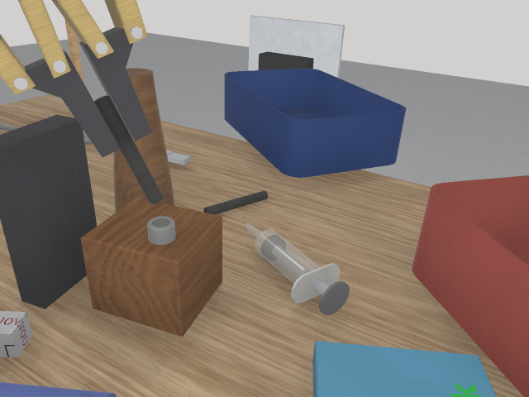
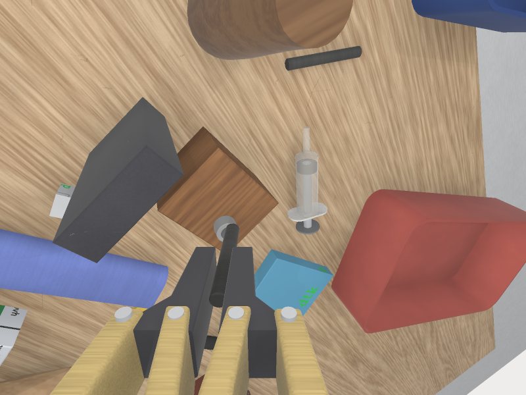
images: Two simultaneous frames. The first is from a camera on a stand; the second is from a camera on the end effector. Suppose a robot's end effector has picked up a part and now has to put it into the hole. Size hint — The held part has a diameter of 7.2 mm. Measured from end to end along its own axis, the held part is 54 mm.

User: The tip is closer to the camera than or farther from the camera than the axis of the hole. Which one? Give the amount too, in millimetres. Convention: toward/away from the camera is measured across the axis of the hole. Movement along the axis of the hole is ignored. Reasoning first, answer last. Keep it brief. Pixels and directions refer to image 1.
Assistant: Image 1: tip at (156, 200), hole at (160, 222)
Image 2: tip at (232, 228), hole at (228, 233)
Let g be the gap along the axis, d the offset away from image 1's camera, and s the offset to the right in image 1
s ≈ -1.2 mm
In image 1 it looks 11.0 mm out along the axis: 0.86 g + 0.5 d = 11.0
In image 2 it looks -1.0 mm out along the axis: 0.61 g - 0.68 d + 0.42 s = -1.0
Solving: g = 8.1 mm, d = 8.0 mm
Answer: 8.0 mm farther

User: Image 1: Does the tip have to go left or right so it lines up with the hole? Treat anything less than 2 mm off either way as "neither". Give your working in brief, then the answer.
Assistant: Tip at (156, 200), hole at (160, 222)
Gap along the axis ≈ 8.1 mm
Pushed straight in, it lands at (157, 214)
Its miss has a component of 2.6 px left
Scale that way ≈ 2.11 px/mm
Offset = 2.6 / 2.11 = 1.2 mm
Answer: neither
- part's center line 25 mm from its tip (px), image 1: (132, 156)
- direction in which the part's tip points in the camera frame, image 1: [0.32, 0.80, 0.50]
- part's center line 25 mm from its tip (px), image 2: (227, 255)
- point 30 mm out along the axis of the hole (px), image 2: (243, 267)
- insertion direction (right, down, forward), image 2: [-0.35, -0.45, 0.82]
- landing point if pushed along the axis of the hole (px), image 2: (228, 220)

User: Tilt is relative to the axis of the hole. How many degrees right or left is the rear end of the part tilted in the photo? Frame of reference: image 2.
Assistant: 18° left.

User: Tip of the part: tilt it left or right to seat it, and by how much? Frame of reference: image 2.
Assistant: Left by 18°
